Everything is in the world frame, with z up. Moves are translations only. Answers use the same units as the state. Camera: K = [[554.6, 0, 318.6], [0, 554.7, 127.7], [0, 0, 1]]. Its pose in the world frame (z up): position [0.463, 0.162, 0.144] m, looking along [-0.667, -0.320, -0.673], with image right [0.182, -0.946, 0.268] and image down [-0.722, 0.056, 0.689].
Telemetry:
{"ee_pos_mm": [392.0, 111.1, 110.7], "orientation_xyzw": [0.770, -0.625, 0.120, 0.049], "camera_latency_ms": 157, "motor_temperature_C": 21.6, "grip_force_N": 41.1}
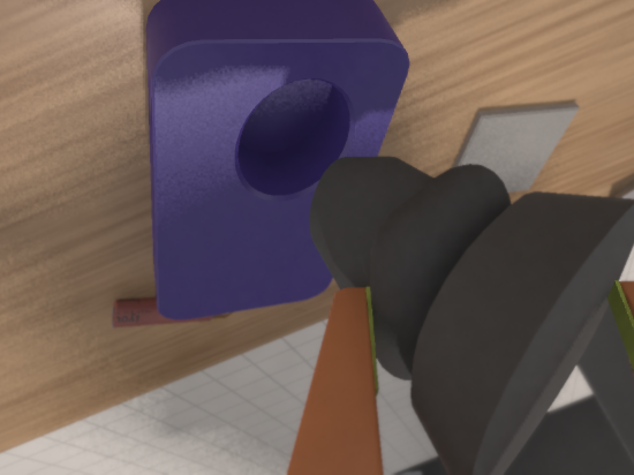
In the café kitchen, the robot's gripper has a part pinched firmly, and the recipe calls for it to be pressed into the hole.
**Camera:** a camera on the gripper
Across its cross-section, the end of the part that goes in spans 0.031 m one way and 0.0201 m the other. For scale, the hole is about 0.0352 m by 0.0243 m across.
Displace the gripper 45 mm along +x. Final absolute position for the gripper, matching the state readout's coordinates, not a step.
[437.0, 111.1, 110.7]

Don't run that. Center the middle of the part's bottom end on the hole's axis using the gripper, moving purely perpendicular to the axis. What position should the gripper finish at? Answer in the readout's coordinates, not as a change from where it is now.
[386.1, 112.7, 110.7]
